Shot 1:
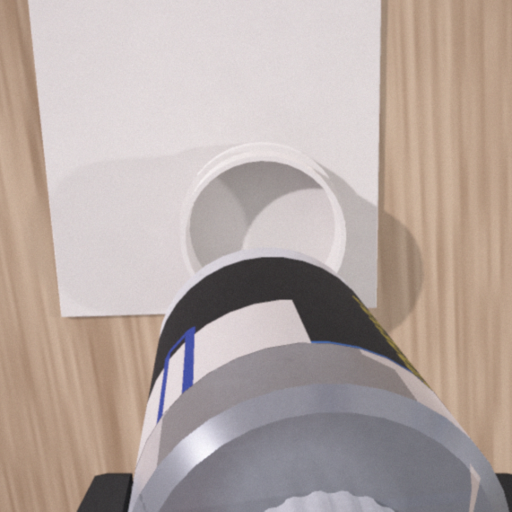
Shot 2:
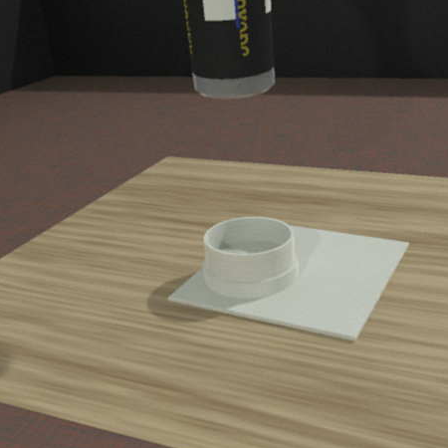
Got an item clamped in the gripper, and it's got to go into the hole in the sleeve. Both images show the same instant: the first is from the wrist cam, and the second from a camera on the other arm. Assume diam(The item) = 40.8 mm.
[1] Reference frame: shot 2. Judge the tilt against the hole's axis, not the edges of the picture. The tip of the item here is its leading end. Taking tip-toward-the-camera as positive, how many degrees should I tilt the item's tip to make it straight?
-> 4 degrees

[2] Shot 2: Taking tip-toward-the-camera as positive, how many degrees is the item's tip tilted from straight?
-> -4 degrees

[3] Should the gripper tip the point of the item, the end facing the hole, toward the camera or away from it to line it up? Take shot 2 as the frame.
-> Toward the camera

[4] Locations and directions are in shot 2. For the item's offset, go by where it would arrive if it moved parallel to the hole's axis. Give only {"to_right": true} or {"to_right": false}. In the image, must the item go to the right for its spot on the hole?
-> {"to_right": true}

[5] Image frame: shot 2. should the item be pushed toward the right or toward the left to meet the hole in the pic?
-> toward the right

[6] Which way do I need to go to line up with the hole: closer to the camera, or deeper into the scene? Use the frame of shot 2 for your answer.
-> Closer to the camera.
